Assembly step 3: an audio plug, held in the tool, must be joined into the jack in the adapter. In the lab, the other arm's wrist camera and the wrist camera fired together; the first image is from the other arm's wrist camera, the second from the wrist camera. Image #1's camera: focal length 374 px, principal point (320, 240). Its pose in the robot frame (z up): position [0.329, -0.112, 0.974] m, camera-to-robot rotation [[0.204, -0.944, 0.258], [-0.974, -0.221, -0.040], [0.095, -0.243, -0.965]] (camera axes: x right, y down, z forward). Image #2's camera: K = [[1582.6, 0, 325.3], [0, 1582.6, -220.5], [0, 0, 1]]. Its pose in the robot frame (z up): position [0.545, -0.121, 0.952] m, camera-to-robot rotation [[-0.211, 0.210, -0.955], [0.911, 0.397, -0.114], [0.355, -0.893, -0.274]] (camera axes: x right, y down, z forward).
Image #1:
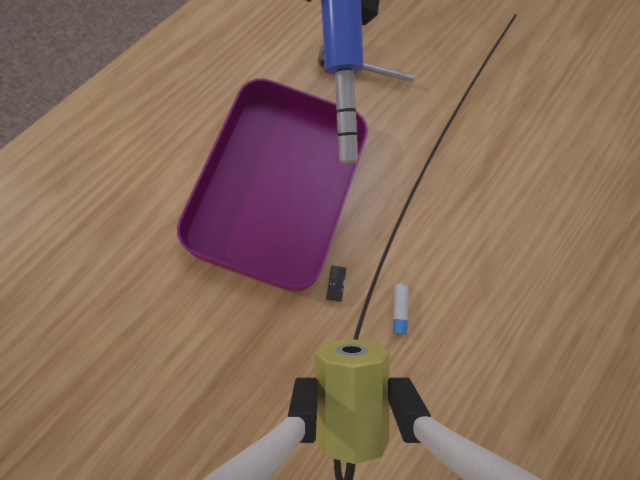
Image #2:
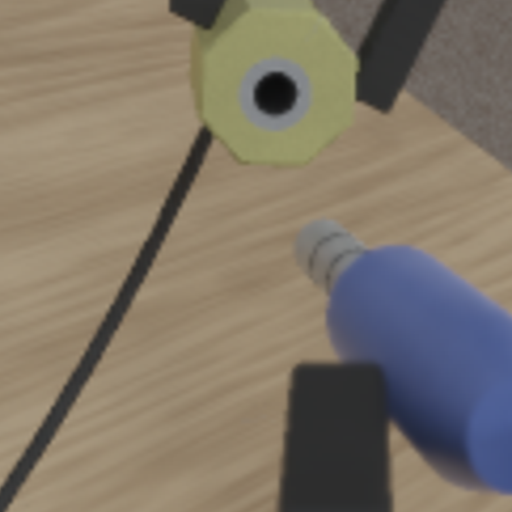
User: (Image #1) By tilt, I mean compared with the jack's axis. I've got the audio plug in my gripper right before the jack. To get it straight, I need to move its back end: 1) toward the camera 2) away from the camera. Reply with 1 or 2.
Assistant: 2

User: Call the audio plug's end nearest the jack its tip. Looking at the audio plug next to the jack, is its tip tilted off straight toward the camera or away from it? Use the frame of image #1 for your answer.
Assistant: Its tip is tilted off away from the camera.

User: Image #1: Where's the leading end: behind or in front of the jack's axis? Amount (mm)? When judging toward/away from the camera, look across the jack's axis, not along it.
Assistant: behind, 3.4 mm

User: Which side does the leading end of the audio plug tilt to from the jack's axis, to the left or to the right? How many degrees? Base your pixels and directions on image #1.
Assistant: right, 3°
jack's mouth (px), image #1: (351, 349)
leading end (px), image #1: (348, 163)
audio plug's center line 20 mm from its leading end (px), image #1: (345, 101)
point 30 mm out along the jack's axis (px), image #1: (351, 262)
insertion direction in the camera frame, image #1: [0.01, 1.00, 0.06]
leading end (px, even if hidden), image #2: (319, 246)
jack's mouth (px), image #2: (275, 94)
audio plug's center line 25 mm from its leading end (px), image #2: (378, 301)
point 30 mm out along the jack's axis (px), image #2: (296, 142)
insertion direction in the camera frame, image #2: [-0.12, -0.01, 0.99]
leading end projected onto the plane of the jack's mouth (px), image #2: (268, 116)
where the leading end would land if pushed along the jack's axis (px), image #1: (349, 346)
